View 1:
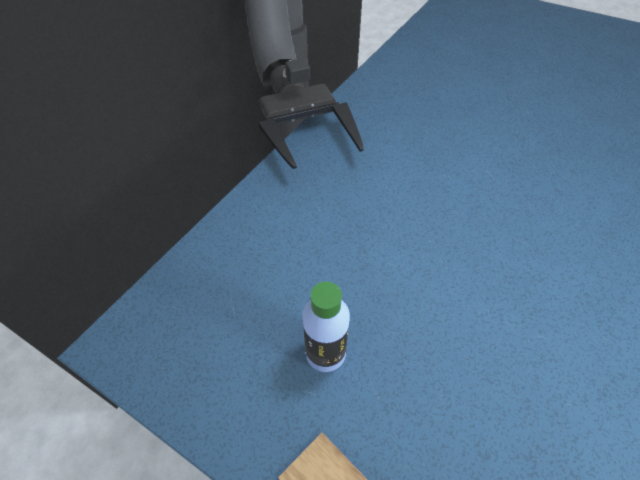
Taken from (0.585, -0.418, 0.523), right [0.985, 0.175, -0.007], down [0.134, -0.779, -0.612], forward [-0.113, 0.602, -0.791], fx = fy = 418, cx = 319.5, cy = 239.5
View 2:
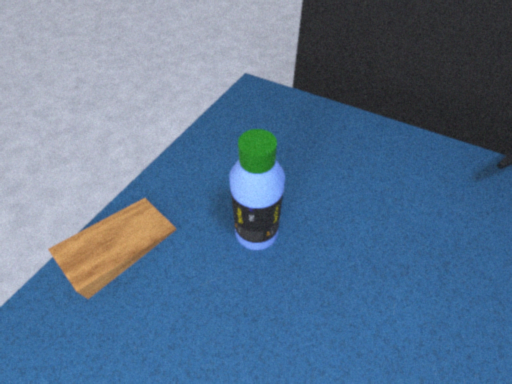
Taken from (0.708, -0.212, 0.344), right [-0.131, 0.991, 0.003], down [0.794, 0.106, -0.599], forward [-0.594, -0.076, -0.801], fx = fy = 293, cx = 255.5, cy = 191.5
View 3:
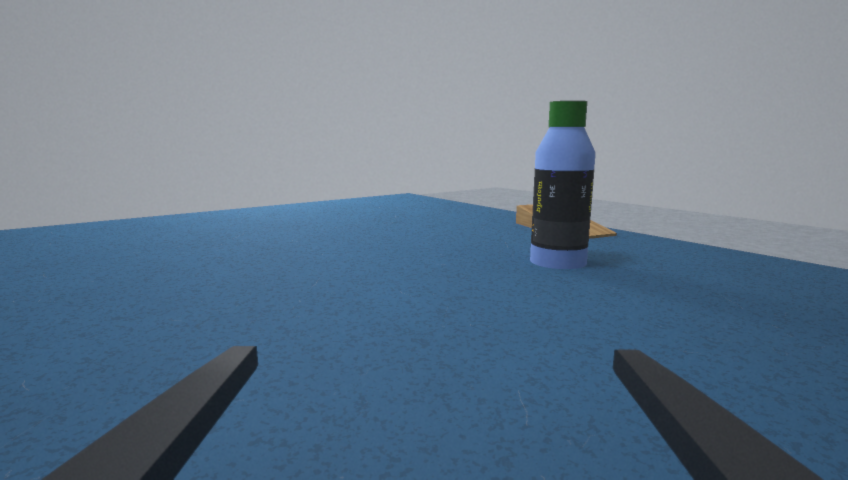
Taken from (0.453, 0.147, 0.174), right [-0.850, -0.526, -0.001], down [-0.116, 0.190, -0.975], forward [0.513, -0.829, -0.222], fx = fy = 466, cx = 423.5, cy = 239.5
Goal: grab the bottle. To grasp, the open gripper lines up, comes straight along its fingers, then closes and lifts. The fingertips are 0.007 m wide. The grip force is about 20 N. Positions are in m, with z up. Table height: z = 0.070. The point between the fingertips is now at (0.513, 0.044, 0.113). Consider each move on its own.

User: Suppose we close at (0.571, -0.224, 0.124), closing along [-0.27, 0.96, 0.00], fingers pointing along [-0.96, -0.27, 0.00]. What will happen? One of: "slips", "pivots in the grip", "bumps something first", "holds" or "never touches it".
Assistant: slips

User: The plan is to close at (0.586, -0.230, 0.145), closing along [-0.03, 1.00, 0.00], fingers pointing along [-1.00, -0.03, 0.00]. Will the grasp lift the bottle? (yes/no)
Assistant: no

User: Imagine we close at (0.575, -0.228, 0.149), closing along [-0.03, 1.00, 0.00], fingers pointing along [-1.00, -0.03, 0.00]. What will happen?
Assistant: It slips out as the fingers close.
